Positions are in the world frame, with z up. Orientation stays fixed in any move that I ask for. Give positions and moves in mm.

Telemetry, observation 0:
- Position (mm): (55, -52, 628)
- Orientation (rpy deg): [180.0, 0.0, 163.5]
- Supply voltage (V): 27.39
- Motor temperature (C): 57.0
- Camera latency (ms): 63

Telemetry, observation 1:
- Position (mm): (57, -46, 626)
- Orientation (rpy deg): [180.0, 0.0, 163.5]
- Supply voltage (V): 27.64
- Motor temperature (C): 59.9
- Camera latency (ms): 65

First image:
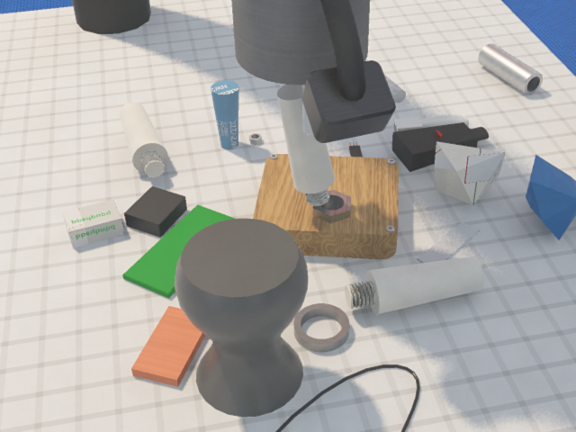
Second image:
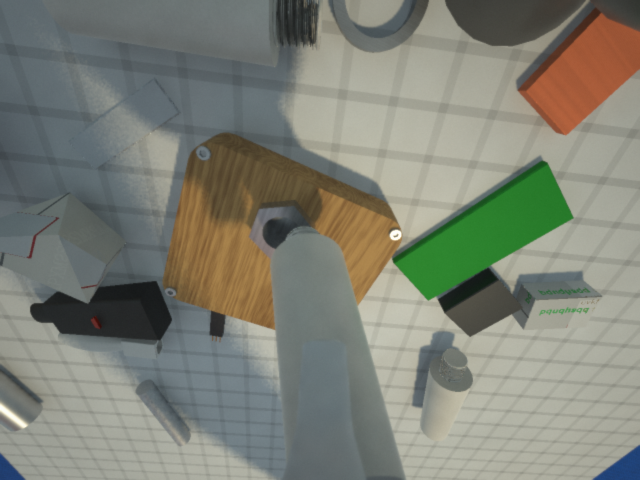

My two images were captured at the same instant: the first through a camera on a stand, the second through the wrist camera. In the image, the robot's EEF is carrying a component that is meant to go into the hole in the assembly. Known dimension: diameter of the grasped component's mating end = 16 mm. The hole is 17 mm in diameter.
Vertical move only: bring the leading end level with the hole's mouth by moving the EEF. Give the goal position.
(57, -46, 621)
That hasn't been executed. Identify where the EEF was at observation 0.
(55, -52, 628)
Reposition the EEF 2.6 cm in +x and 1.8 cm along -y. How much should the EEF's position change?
(26, -18, 0)
